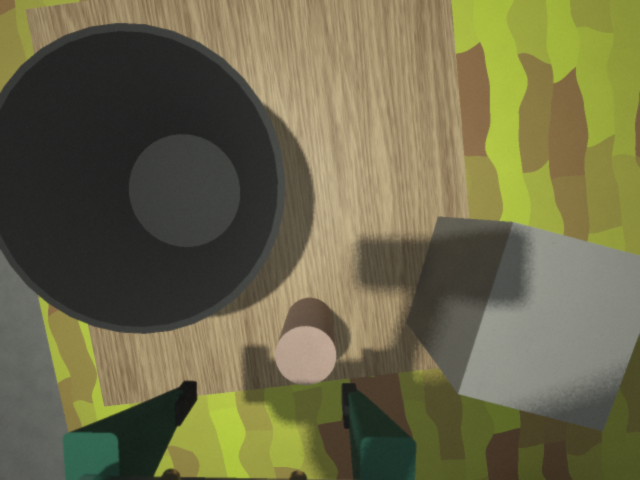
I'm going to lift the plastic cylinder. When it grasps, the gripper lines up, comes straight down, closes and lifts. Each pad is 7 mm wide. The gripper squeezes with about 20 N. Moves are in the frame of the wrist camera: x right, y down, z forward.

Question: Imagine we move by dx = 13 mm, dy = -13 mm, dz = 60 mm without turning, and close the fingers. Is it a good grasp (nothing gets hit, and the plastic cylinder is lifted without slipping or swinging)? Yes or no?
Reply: Yes
